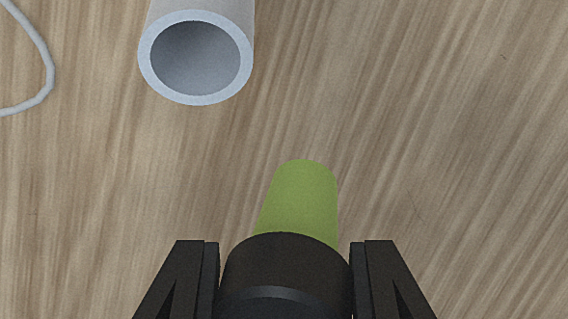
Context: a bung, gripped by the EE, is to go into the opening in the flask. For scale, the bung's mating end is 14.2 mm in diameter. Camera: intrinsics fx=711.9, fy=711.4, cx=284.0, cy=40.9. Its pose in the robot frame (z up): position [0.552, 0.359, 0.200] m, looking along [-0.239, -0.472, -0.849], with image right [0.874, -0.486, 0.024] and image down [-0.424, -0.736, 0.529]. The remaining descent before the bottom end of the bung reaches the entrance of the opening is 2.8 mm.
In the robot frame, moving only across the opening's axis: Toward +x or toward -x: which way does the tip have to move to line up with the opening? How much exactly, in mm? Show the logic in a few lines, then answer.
Move to the right ≈ -18.9 mm, along [0.85, -0.52, 0.00]
Move away from the viewer ≈ -24.0 mm, along [-0.52, -0.85, 0.00]
x: -18.9 × 0.85 + -24.0 × -0.52 = -3.6 mm
Answer: 3.6 mm -x
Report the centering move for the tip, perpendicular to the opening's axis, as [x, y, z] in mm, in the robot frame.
[-3.6, 30.3, 0.0]
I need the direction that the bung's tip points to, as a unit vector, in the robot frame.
[0.14, -0.08, -0.99]
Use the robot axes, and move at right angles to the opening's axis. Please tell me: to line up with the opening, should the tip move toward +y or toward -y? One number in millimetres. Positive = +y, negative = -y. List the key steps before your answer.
Move to the right ≈ -18.9 mm, along [0.85, -0.52, 0.00]
Move away from the viewer ≈ -24.0 mm, along [-0.52, -0.85, 0.00]
y: -18.9 × -0.52 + -24.0 × -0.85 = 30.2 mm
Answer: 30.2
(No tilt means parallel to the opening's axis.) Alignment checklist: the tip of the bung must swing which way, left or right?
left
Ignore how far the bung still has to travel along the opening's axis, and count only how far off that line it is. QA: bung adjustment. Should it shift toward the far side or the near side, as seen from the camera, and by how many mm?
Near side, 24.0 mm
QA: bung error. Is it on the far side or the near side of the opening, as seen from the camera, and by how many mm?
Far side, 24.0 mm
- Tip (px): x=304, y=183
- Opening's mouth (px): x=195, y=59
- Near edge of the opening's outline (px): x=194, y=20
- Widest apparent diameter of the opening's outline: 91 px
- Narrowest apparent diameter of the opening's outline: 75 px
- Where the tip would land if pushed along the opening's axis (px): x=304, y=172
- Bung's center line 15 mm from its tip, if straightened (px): x=309, y=249
